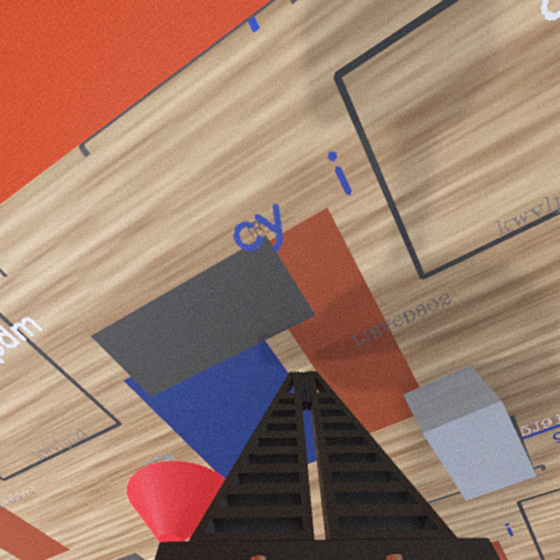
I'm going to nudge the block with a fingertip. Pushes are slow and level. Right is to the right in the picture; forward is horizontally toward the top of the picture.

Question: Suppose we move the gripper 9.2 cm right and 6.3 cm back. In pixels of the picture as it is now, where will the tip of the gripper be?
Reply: (456, 460)

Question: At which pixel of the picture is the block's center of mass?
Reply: (468, 434)

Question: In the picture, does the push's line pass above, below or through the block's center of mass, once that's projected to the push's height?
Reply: Below it

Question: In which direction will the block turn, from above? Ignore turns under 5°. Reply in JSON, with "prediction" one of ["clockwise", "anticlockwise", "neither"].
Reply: {"prediction": "anticlockwise"}

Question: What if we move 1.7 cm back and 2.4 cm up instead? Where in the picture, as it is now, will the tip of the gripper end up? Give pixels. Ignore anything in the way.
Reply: (305, 442)
